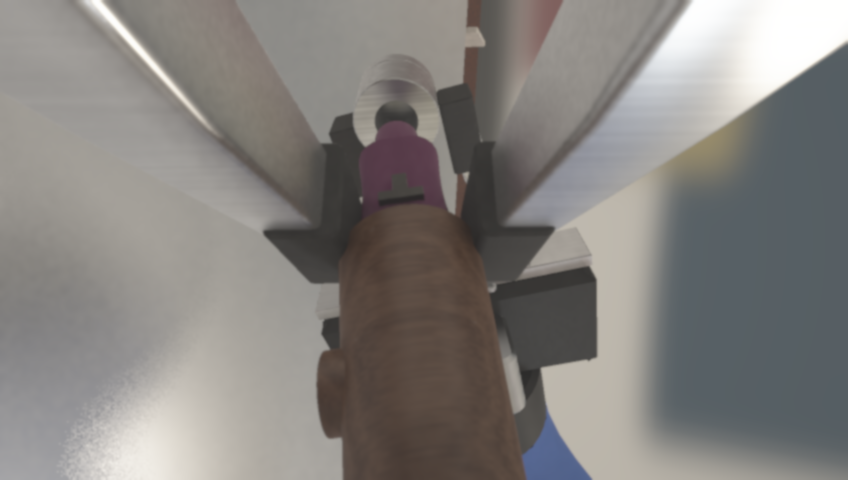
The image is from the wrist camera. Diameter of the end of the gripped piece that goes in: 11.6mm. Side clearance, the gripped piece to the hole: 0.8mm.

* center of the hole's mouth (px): (396, 122)
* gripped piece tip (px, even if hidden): (396, 138)
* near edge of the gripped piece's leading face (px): (397, 121)
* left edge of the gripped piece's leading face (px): (378, 138)
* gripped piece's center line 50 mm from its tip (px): (410, 262)
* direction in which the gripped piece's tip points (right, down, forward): [-0.10, -0.62, 0.78]
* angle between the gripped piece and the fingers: 60 degrees
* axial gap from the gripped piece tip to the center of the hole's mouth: 16 mm
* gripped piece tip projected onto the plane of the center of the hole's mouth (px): (397, 114)
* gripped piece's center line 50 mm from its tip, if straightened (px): (391, 265)
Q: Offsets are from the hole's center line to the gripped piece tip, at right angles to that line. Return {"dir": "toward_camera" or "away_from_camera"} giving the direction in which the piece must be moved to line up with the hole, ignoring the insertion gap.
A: {"dir": "away_from_camera"}
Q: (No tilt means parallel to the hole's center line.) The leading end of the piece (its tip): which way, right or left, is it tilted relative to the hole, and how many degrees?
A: Left, 4°
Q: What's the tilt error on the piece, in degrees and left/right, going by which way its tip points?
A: 4° left
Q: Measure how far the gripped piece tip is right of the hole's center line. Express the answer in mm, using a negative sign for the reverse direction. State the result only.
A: 0
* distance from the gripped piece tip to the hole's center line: 2 mm
